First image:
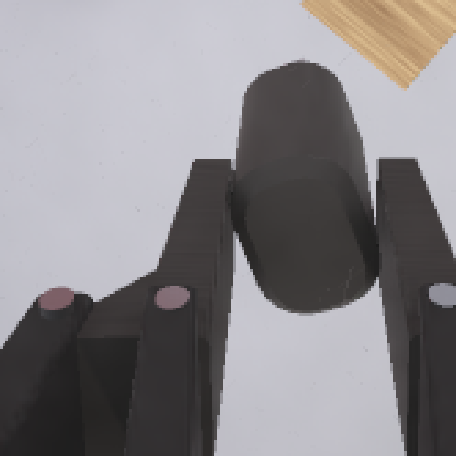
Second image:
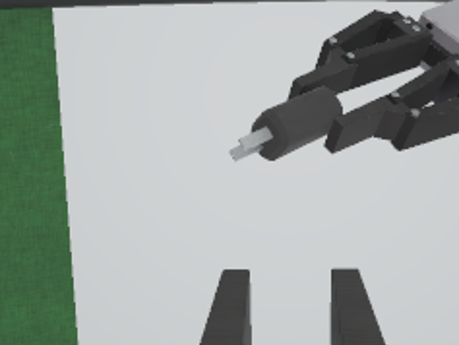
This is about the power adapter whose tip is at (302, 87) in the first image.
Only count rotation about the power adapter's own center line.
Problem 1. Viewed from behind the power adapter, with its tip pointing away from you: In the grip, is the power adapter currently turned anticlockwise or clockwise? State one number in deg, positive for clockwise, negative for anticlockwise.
-19
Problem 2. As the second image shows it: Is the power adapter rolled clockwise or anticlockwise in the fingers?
clockwise
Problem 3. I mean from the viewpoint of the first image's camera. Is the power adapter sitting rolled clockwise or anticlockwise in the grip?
anticlockwise
